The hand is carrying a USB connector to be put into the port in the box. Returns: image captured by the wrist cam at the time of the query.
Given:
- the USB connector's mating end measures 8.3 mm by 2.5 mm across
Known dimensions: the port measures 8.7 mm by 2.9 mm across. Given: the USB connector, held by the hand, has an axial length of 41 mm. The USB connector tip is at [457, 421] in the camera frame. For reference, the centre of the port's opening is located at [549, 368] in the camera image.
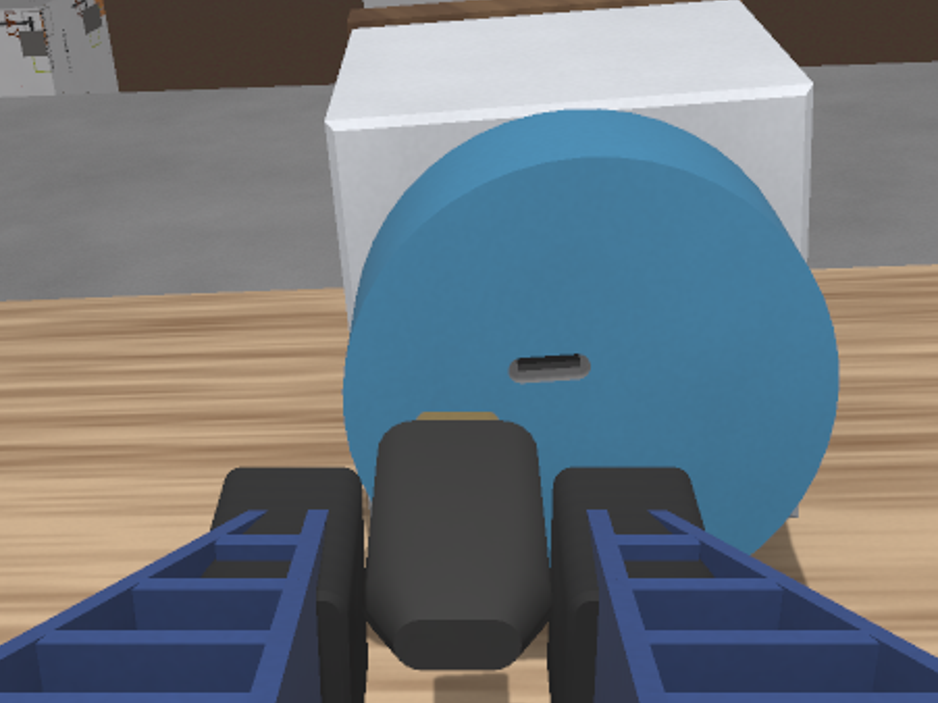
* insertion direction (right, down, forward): [0.00, -0.49, 0.87]
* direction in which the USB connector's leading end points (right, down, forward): [0.00, -0.49, 0.87]
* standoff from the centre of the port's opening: 11.6 mm
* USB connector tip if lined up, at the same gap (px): [555, 413]
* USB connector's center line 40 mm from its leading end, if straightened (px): [457, 635]
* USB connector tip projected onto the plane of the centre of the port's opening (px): [457, 376]
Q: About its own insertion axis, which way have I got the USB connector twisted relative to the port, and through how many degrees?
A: Clockwise, through 4 degrees.
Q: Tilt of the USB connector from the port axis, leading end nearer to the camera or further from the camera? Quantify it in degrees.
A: 0°
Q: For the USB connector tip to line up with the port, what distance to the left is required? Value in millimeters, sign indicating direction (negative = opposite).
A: -9.7
